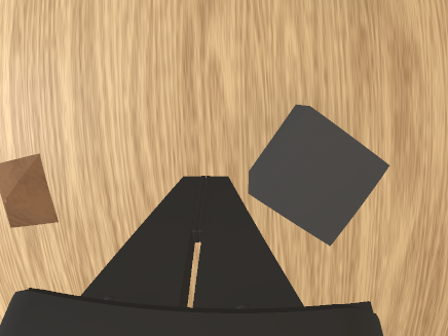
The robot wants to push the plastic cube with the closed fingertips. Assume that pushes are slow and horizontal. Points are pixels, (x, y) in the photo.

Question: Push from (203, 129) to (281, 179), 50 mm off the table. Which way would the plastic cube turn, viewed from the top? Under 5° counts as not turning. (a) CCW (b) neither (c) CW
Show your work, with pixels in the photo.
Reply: In the photo, it goes mostly right.
The center of mass is at (312, 169). Projected to the push's height, it's at (319, 176).
The push's line passes below the center of mass.
Pushing right, below the center of mass, turns it counterclockwise.
Answer: a
